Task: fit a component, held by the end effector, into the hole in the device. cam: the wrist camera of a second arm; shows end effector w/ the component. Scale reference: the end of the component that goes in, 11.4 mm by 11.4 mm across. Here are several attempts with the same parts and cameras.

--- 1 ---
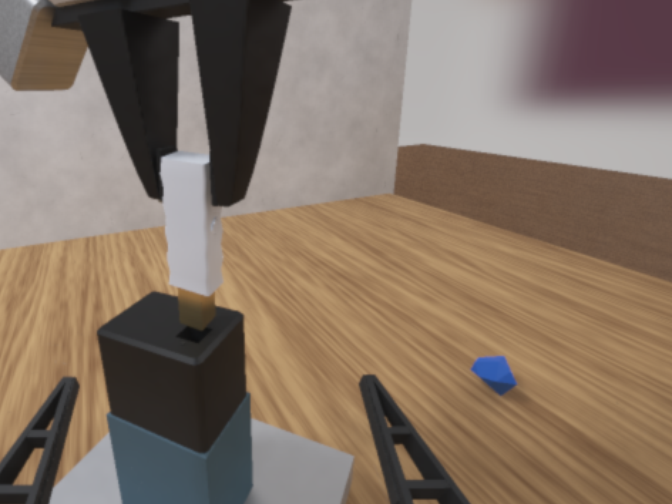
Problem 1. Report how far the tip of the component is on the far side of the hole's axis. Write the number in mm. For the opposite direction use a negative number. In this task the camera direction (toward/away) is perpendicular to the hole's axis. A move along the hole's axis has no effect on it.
4.2
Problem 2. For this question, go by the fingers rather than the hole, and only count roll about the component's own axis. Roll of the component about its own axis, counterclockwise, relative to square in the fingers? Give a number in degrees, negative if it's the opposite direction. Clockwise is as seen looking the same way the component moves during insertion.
-0.2
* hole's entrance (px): (194, 332)
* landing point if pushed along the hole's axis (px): (198, 327)

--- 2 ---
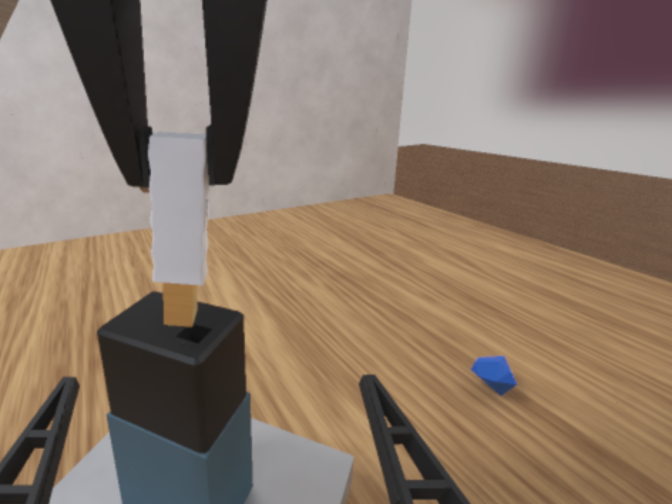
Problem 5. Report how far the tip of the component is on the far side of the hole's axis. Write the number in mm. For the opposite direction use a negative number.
-6.7
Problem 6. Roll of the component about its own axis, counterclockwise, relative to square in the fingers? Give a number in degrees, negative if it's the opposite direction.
-0.1
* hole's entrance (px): (194, 332)
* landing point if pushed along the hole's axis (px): (183, 343)
